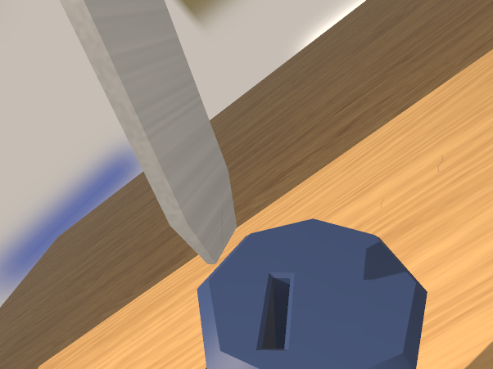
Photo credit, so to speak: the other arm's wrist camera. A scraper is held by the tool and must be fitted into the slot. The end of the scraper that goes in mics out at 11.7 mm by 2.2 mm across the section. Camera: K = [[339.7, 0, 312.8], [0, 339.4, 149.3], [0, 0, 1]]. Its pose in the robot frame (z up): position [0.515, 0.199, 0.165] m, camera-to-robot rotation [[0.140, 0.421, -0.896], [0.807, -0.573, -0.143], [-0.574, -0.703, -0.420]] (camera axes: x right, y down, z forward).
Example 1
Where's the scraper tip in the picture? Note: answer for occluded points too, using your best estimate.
(223, 244)
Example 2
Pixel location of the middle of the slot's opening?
(277, 306)
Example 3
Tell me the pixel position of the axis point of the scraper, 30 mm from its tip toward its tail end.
(124, 12)
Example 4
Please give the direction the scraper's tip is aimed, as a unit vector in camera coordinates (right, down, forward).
[0.22, 0.89, 0.40]
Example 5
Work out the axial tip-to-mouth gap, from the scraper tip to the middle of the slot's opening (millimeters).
12.2 mm
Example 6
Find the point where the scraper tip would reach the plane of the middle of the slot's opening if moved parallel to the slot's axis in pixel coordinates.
(231, 308)
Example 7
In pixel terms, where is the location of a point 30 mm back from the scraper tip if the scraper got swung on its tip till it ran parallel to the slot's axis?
(192, 4)
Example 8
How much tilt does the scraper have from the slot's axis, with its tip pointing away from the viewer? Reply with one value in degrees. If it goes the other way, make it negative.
-4.0
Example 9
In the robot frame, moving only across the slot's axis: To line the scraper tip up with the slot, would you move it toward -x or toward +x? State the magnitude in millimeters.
+x, 0.6 mm
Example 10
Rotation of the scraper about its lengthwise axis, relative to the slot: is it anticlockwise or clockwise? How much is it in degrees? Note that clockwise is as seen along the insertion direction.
Clockwise, 9.2 deg
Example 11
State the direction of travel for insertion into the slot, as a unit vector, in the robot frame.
[0.00, -0.59, -0.81]
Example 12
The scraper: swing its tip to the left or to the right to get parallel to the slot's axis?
Left
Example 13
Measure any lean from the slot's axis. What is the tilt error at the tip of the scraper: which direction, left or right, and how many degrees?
Right, 12.9°
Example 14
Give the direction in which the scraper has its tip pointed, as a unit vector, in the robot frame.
[0.05, -0.39, -0.92]
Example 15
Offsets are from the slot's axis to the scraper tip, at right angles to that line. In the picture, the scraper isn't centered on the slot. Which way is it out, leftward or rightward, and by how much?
Leftward, 6.8 mm
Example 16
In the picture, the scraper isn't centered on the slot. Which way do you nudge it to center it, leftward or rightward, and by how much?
Rightward, 6.8 mm
